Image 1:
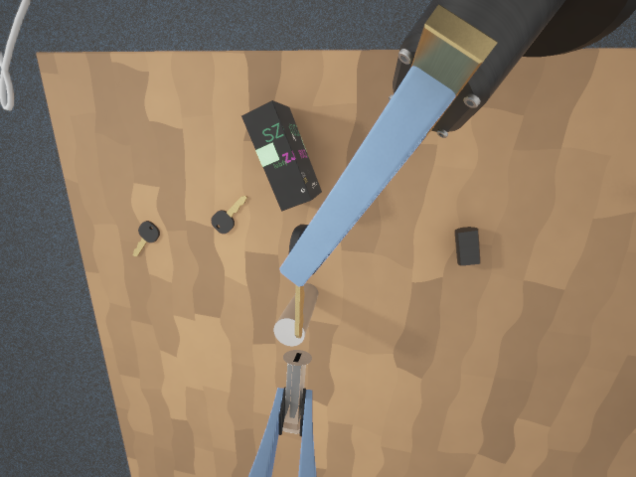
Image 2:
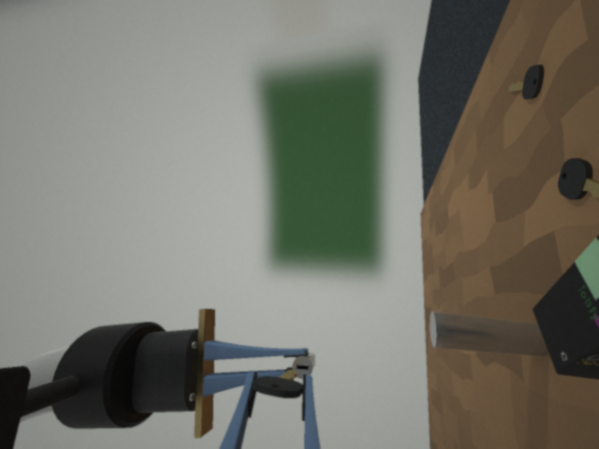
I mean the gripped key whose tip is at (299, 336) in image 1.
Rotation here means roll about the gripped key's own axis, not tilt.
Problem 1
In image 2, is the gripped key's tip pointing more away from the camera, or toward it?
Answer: away
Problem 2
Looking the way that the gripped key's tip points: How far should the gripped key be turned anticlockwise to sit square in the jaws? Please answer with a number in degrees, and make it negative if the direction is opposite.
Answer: 5.0
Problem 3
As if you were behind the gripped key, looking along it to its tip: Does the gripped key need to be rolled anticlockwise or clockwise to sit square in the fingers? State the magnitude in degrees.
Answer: anticlockwise, 5.0°
